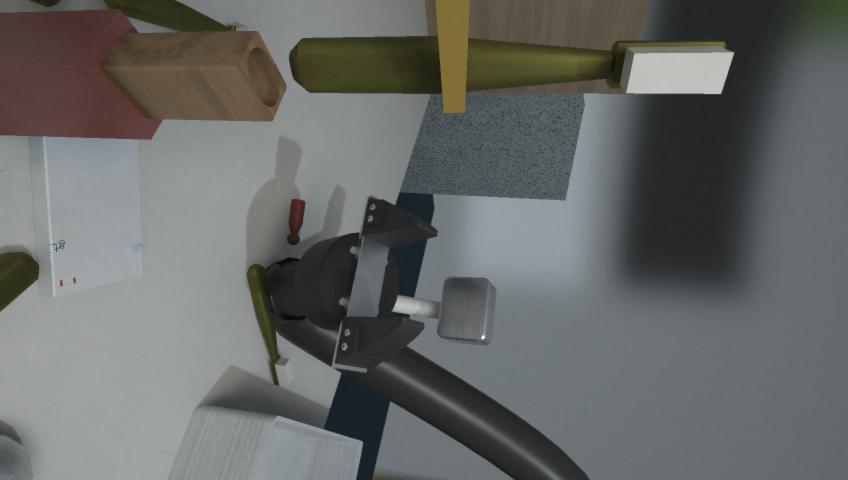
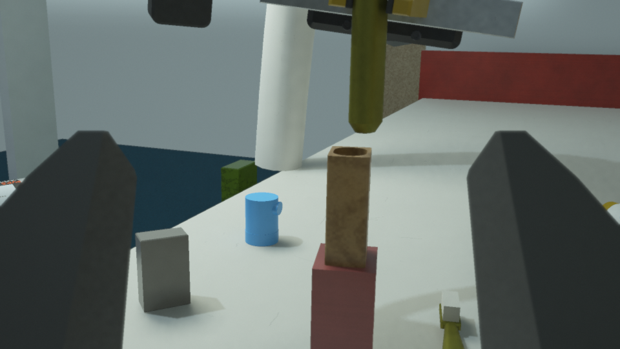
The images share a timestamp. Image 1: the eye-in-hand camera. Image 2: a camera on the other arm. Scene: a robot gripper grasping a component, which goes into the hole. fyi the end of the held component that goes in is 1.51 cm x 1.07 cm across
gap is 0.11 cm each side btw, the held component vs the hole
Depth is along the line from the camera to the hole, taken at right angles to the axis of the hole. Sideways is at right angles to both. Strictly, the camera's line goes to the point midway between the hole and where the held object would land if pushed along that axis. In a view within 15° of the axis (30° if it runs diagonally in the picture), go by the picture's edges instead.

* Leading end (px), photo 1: (295, 66)
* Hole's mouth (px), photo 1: (264, 78)
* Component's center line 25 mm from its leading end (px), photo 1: (376, 65)
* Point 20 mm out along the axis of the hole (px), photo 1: (328, 78)
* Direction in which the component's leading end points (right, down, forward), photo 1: [-0.98, -0.07, 0.17]
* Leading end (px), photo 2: (365, 131)
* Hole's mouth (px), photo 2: (350, 151)
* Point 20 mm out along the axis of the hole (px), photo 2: (352, 99)
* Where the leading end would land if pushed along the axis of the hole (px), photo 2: (364, 152)
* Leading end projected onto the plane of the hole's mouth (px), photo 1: (271, 66)
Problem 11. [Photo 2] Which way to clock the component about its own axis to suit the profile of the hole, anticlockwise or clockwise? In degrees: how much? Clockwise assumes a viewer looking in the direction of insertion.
29° anticlockwise
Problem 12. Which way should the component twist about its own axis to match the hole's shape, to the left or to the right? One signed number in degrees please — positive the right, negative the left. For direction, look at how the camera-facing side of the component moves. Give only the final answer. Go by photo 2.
29
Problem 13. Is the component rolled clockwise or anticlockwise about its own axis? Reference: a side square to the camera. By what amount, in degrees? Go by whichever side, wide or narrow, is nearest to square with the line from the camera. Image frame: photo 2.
31° clockwise
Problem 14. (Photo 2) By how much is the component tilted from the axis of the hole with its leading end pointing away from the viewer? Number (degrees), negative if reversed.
0
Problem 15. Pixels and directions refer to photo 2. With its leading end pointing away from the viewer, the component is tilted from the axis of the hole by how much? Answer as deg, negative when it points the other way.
0
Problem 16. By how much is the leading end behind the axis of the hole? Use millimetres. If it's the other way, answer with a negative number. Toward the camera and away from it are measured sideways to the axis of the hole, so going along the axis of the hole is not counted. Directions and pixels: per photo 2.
-0.5
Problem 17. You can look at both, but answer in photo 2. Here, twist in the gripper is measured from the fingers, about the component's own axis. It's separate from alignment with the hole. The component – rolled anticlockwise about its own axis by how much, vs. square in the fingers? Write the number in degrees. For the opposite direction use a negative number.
-26
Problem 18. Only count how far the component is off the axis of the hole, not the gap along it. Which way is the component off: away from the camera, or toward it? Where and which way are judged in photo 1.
away
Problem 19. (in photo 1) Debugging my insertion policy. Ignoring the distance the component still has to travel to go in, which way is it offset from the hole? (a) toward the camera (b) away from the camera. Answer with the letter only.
b
